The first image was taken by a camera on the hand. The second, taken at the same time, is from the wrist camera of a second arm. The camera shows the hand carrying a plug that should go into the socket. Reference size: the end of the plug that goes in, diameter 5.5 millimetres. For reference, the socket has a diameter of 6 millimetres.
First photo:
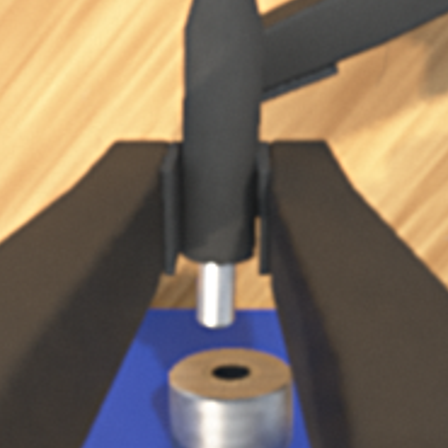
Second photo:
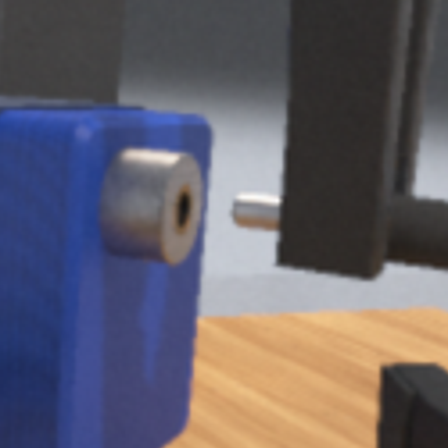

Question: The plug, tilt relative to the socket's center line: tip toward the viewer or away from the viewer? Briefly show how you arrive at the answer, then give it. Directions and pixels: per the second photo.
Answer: If it were straight, the plug would be seen about 73° from end-on
It's seen about 70° from end-on
Its tail end leans 73 - 70 = 3° toward the viewer, so its tip points away from the viewer
So: Away

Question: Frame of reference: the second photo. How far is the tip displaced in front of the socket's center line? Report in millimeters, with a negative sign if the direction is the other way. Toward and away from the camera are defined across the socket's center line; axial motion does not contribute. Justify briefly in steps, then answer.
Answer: The second photo: tip at (236, 210), socket at (183, 209)
The first photo: tip at (215, 322), socket at (231, 372)
Let g be the gap along the axis, d the offset away from the second photo's camera, and s the offset downward in the second photo
s ≈ -1.0 mm
In the second photo it looks 8.5 mm out along the axis: 0.94 g + 0.35 d = 8.5
In the first photo it looks -2.1 mm across the axis (right is positive): -0.99 d + 0.16 s = -2.1
Solving: g = 8.3 mm, d = 2.0 mm
So: -2.0

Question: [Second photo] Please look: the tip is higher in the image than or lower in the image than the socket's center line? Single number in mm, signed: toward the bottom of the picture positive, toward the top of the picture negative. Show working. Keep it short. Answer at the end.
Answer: Tip at (236, 210), socket at (183, 209)
Gap along the axis ≈ 8.3 mm
Pushed straight in, it lands at (188, 204)
Its miss has a component of 5.9 px toward the top of the picture
Scale that way ≈ 6.03 px/mm
Offset = 5.9 / 6.03 = 1.0 mm
So: -1.0
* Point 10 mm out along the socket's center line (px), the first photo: (230, 310)
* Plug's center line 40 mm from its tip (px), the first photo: (223, 51)
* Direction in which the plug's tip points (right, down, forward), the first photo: [-0.04, 0.95, 0.30]
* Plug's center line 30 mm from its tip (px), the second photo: (418, 232)
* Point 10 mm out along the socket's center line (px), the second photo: (241, 217)
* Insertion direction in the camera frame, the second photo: [-0.93, -0.19, 0.33]
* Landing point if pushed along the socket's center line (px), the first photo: (216, 374)

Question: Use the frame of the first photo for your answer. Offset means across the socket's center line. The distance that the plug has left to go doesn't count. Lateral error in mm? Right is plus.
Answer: -2.2 mm
